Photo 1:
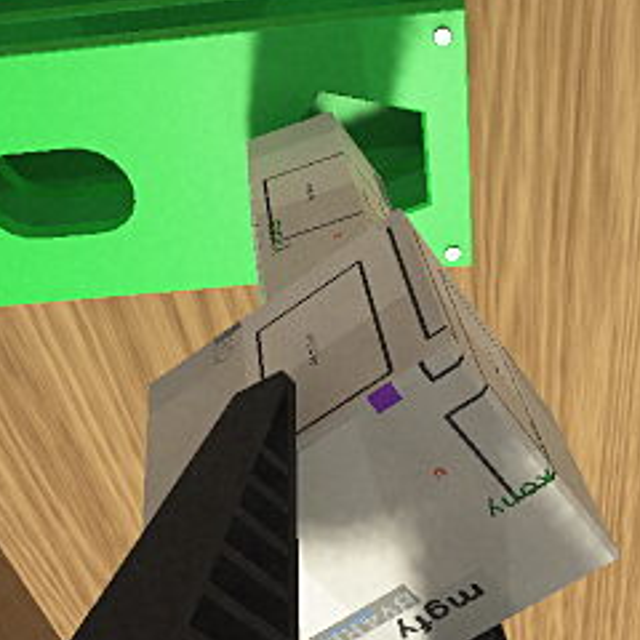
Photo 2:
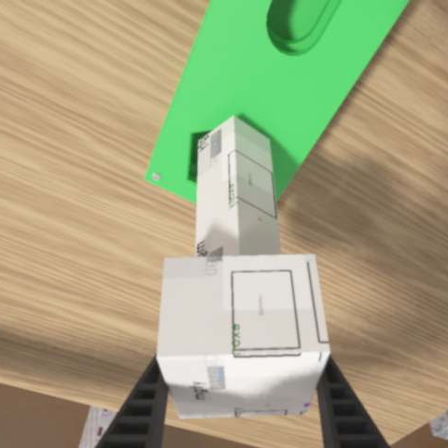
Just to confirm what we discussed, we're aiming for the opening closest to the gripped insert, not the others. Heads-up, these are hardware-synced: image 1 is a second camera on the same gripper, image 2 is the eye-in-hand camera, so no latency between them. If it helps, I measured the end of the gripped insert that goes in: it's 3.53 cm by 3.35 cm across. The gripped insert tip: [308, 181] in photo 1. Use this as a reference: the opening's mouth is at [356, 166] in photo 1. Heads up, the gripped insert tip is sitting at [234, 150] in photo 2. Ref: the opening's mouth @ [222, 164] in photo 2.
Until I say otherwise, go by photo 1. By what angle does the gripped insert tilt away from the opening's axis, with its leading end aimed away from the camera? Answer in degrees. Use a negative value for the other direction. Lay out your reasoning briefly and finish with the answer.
Leading end at [308, 181]
50 mm back along its center line: [331, 278]
If it were straight, that would be at [300, 307]
The difference has a component of 27.3 px nearer to the camera
At about 3.69 px/mm, that's 27.3 / 3.69 = 7.4 mm
Its tail end leans asin(7.4 / 50) = 9° that way, so its leading end points further from the camera
=> +9
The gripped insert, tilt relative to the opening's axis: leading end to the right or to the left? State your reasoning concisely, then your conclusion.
Leading end at [308, 181]
50 mm back along its center line: [331, 278]
If it were straight, that would be at [300, 307]
The difference has a component of 30.2 px to the right
At about 4.66 px/mm, that's 30.2 / 4.66 = 6.5 mm
Its tail end leans asin(6.5 / 50) = 7° that way, so its leading end points to the left
=> left
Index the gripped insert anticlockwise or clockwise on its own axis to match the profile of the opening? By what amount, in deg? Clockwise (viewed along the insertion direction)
clockwise, 28 degrees
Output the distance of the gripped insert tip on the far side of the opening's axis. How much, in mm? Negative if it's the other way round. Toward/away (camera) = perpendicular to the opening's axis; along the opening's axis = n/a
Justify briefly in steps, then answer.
Photo 1: leading end at [308, 181], opening at [356, 166]
Photo 2: leading end at [234, 150], opening at [222, 164]
Let g be the gap along the axis, d the offset away from photo 1's camera, and s the offset to the right in photo 1
s ≈ -12.2 mm
In photo 1 it looks 3.6 mm out along the axis: 0.52 g + 0.85 d + 0.04 s = 3.6
In photo 2 it looks -7.1 mm out along the axis: 0.44 g - 0.46 d + 0.77 s = -7.1
Solving: g = 6.2 mm, d = 1.0 mm
=> +1.0
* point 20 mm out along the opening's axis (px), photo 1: [356, 211]
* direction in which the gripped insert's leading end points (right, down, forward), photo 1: [-0.15, -0.63, 0.76]
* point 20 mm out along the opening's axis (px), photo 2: [221, 182]
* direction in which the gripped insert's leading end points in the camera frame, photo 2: [-0.03, -0.86, 0.51]
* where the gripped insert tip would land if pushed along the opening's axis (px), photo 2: [234, 144]
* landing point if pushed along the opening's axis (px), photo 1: [309, 168]
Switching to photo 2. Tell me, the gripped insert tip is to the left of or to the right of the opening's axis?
right
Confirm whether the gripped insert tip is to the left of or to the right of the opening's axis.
right
